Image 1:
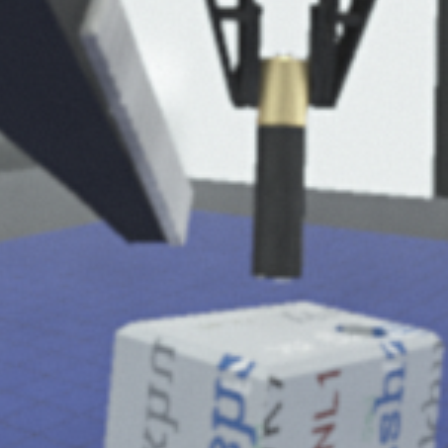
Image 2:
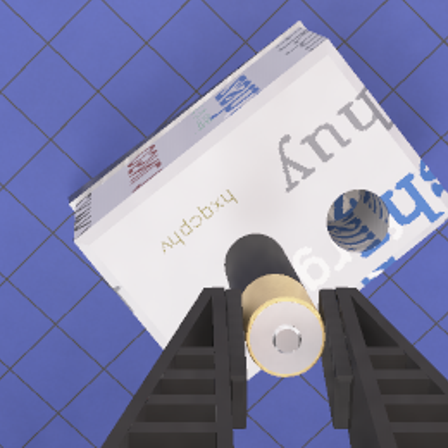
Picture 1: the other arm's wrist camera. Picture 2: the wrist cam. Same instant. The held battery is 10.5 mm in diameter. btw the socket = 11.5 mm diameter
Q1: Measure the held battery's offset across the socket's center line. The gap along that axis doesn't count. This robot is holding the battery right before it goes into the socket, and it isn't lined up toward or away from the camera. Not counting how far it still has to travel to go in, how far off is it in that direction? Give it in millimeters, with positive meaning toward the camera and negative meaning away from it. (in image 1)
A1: +9.2 mm
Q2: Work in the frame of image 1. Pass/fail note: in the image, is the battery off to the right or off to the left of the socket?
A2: Off to the left
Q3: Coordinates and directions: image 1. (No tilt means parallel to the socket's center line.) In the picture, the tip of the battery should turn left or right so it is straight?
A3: left
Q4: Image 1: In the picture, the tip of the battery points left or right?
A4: right
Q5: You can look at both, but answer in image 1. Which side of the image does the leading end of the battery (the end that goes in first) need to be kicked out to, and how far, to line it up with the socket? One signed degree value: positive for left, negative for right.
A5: 4°
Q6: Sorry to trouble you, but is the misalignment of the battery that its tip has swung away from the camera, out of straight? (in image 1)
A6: No
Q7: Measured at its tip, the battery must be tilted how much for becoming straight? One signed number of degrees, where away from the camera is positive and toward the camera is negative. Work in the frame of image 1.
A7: +3°
